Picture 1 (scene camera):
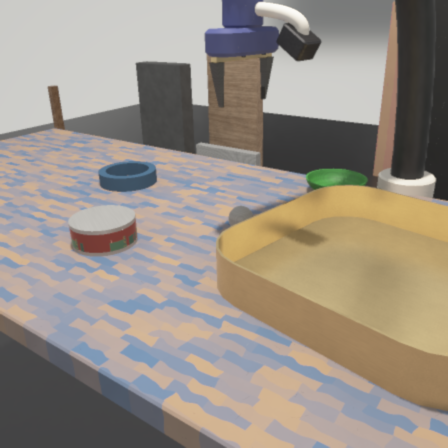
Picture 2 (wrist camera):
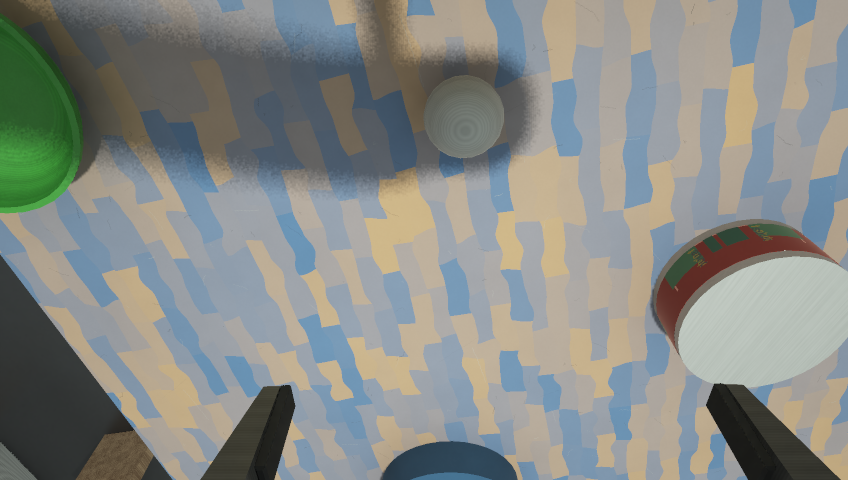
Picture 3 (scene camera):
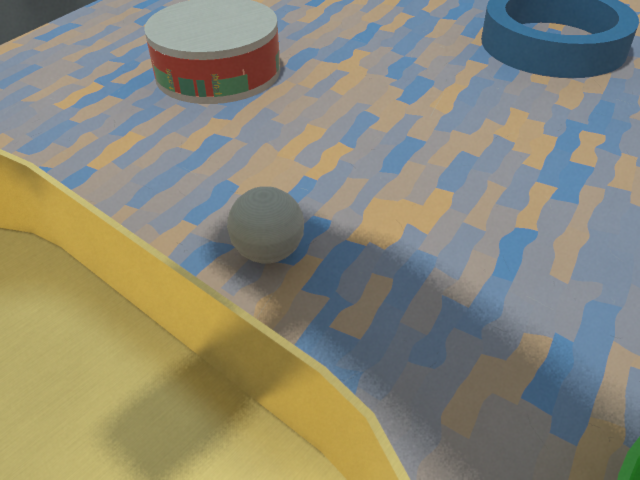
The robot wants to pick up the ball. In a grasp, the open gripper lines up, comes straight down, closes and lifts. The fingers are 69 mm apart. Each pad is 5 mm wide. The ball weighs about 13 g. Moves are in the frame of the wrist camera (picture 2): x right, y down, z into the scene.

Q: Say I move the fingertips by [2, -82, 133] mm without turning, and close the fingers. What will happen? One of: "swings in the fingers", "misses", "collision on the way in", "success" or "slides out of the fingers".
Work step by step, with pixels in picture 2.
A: Open fingertips: [377, 110] and [539, 107]
Their height above the table: 17 mm
Way in: clear.
The fingers overlap it by 18 mm from their tips.
Width at the pads: 33 mm
Once gripped, the pads press on it head-on.
Weight: about 13 g
Center of mass: [463, 117], 4 mm horizontally from the middle of where it's gripped
The pads can hold that.
Answer: success
